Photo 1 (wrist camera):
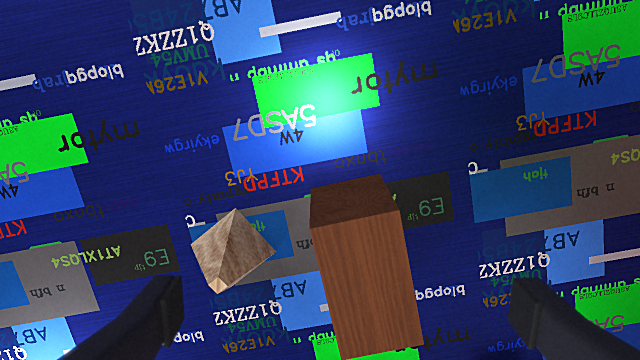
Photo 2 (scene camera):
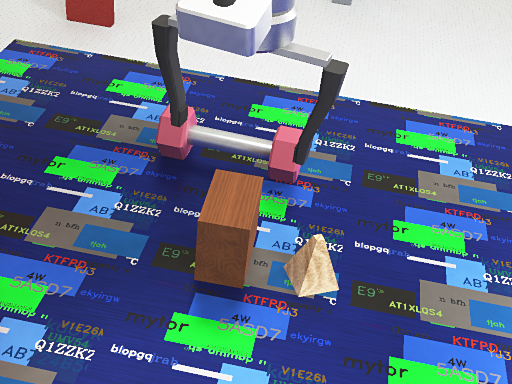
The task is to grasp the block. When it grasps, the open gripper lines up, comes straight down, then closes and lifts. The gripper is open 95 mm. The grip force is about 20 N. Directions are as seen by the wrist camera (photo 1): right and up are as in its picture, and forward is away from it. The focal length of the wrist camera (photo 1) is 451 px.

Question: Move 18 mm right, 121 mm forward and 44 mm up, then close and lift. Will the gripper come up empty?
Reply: Yes
